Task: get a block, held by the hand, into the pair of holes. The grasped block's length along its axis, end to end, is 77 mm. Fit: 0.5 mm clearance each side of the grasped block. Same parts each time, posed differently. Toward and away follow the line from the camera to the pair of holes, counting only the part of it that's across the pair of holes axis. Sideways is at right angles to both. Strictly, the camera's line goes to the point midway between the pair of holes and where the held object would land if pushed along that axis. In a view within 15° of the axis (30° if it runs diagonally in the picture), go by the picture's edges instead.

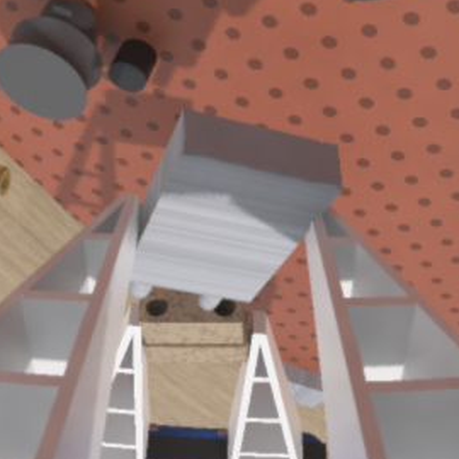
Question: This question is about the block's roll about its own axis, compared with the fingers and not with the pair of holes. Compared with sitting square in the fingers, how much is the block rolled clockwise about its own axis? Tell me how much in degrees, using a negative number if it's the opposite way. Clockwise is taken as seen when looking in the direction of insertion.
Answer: 0

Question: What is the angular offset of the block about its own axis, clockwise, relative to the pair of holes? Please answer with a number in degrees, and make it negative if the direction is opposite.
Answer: 0

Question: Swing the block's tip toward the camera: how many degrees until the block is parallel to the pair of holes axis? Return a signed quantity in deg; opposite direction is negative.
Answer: 5

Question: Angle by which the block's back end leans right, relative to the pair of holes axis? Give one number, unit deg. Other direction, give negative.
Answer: 21

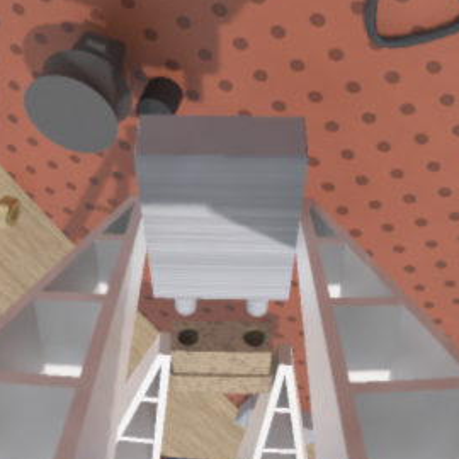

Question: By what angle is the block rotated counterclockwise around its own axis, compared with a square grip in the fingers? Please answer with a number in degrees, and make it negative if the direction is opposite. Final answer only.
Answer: 0

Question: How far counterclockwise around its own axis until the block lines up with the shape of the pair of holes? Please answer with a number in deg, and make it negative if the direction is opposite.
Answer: 0

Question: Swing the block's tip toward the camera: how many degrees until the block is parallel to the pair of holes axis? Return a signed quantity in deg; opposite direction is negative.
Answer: 0

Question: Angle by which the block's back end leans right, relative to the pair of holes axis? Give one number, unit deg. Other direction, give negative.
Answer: 0

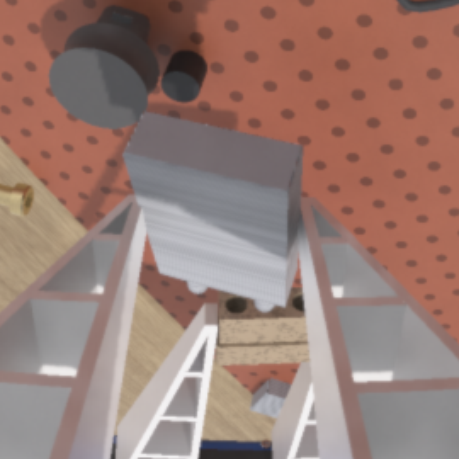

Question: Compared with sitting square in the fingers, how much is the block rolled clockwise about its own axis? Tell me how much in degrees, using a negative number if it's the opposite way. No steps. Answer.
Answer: 17

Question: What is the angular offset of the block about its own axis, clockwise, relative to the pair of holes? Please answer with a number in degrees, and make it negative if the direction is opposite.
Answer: 20

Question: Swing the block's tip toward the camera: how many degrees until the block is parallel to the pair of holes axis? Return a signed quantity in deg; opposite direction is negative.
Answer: 7

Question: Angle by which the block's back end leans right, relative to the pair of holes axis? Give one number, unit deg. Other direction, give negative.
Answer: -3

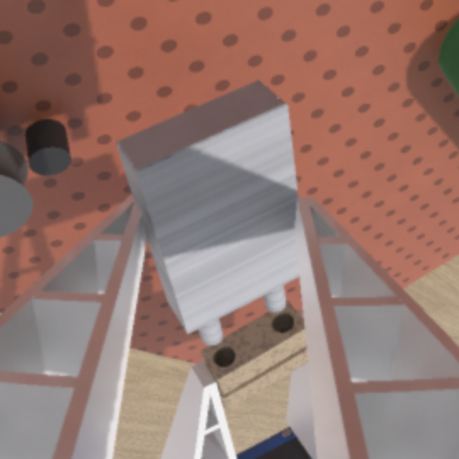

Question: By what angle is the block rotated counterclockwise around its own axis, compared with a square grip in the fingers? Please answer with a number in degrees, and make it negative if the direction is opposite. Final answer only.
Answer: 29

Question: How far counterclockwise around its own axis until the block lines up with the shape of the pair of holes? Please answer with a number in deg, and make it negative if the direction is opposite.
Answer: 0

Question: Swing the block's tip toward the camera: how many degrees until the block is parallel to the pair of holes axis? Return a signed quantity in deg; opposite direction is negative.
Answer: -14

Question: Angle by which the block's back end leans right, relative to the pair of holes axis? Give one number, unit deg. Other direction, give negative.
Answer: 0

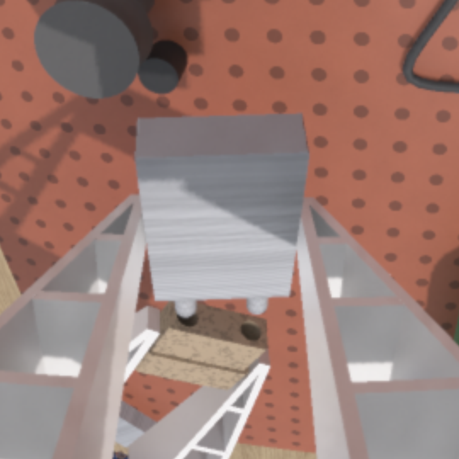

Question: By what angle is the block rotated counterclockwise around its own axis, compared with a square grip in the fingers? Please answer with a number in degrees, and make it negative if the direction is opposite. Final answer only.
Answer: 3

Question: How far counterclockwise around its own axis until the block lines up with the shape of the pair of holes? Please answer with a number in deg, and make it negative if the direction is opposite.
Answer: -3

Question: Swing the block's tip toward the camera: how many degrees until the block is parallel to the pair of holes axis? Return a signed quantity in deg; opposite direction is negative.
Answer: 15

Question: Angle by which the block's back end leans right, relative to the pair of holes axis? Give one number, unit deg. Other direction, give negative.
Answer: -19

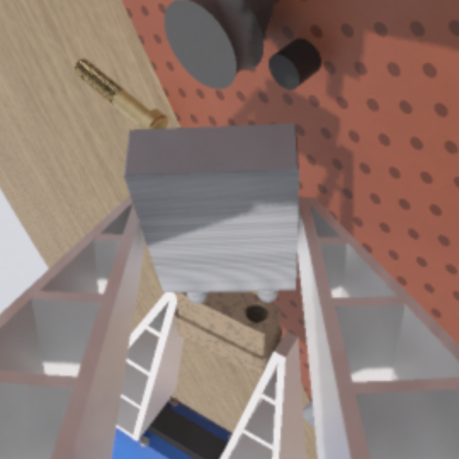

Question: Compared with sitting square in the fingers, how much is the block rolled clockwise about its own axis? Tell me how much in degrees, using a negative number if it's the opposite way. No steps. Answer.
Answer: 0

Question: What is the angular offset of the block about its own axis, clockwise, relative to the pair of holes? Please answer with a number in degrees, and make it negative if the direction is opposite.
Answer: -29

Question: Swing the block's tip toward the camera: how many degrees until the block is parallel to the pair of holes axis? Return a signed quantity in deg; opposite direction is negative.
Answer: 5

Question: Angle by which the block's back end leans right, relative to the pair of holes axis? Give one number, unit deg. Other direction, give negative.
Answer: -3

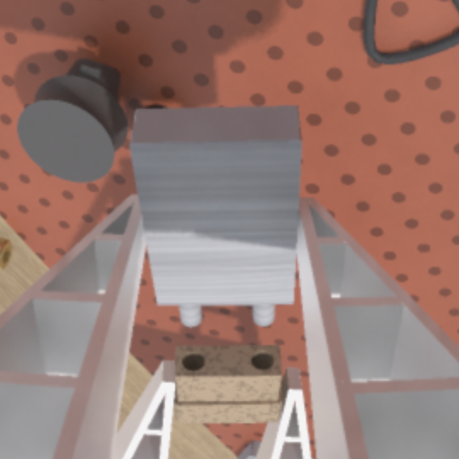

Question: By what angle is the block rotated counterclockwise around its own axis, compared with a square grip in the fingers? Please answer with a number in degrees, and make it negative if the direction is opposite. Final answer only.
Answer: 0

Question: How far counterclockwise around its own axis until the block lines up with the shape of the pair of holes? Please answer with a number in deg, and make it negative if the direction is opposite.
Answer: 2

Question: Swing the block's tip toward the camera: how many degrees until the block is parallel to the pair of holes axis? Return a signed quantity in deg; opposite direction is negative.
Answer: -1

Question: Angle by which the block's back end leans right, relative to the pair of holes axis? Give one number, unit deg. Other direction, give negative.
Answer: -2

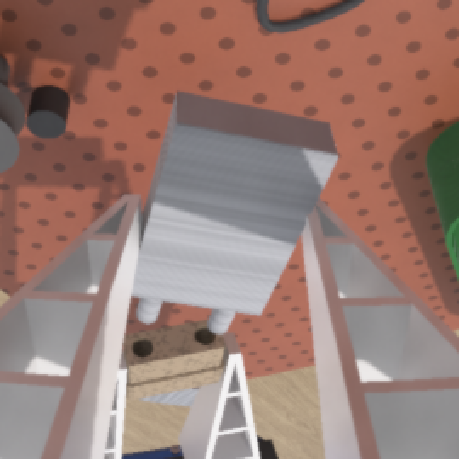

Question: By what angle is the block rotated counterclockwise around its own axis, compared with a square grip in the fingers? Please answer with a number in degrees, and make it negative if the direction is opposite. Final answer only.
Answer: 3

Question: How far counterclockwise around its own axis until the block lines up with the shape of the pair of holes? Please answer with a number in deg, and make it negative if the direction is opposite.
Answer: 16

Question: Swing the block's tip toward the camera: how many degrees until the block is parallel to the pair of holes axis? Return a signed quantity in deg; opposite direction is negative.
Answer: -13

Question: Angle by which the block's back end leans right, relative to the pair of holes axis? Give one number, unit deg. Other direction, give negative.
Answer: 8
